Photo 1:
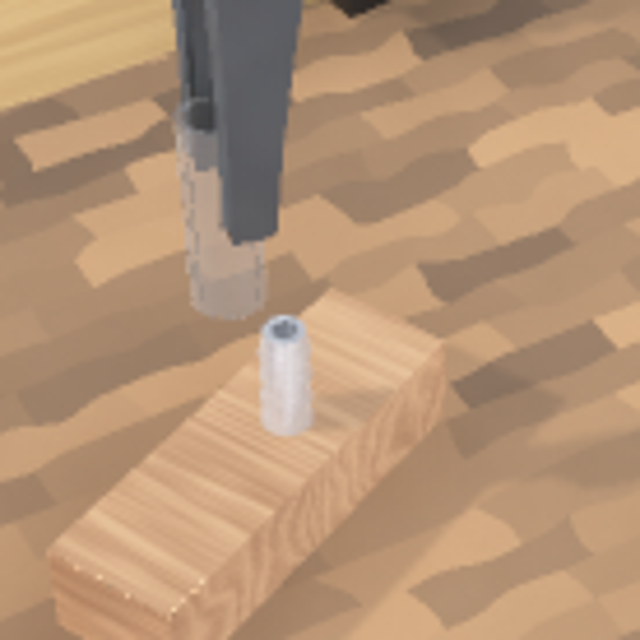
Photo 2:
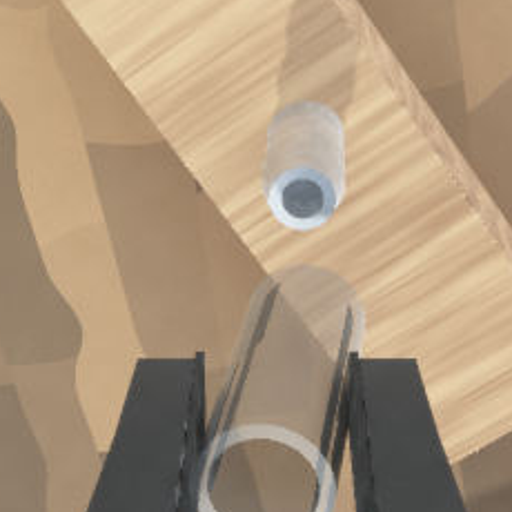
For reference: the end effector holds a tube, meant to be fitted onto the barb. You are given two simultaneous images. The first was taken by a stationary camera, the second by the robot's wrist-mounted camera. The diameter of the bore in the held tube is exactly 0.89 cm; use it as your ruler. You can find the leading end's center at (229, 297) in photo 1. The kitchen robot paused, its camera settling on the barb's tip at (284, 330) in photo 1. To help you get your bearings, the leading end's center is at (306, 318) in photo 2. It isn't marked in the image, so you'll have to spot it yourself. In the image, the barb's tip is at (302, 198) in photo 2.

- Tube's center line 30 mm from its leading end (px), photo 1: (215, 127)
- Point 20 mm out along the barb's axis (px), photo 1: (280, 230)
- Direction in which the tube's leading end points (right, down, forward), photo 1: [0.02, 0.75, 0.66]
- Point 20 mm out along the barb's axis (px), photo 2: (297, 278)
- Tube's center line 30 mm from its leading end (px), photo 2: (266, 475)
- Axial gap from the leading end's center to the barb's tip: 9.9 mm
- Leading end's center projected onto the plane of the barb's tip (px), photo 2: (308, 278)
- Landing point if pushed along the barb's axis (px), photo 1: (232, 345)

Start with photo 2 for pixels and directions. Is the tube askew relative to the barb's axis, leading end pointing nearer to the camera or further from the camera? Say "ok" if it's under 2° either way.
ok

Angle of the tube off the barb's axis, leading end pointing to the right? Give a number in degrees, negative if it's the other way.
+5

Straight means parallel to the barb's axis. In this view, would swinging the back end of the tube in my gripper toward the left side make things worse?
Yes

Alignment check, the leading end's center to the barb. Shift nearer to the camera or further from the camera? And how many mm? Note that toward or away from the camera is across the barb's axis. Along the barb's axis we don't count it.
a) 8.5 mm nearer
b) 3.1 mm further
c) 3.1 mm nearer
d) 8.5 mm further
a
